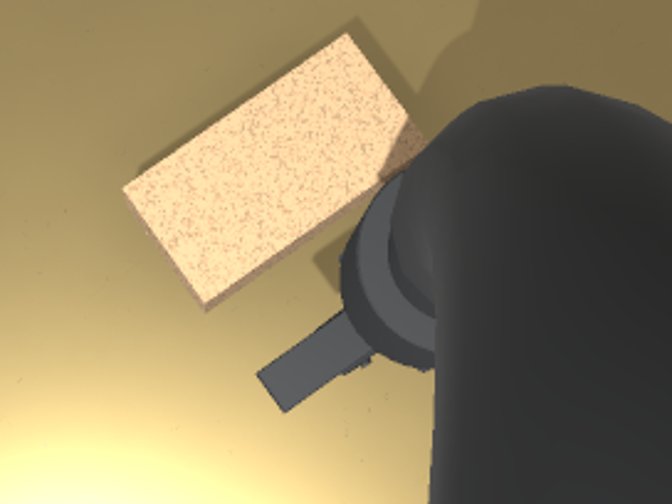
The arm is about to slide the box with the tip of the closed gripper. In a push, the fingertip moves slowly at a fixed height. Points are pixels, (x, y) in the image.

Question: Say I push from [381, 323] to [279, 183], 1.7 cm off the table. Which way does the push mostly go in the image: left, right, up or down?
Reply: up

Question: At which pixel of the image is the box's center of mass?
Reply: [274, 176]

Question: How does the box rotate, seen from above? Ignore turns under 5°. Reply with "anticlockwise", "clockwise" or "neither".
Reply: neither
